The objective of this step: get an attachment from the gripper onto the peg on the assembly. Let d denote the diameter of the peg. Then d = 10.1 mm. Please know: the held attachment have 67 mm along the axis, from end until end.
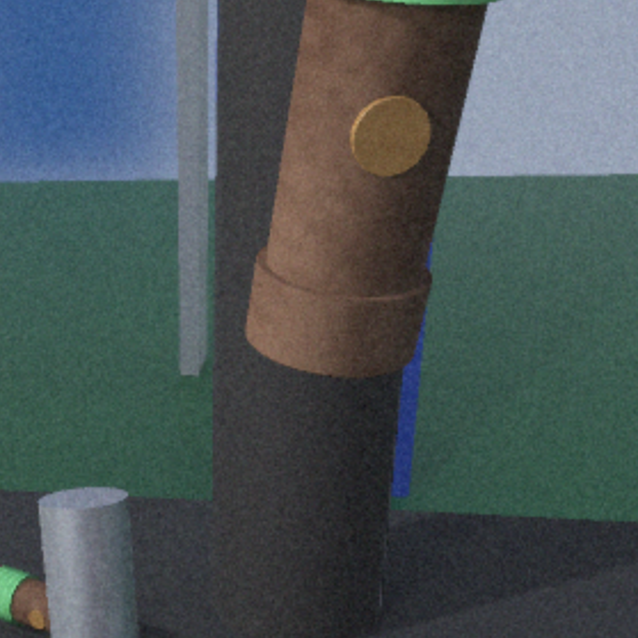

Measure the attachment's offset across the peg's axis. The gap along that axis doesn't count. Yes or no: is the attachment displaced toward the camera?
No
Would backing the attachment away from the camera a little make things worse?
Yes
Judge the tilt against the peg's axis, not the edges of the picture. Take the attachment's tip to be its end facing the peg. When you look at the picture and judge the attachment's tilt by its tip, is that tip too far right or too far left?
The tip is too far left.
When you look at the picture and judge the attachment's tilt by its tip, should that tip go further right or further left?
The tip should go further right.
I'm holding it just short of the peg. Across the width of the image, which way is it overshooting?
To the right.
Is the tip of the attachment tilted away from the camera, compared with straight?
Yes
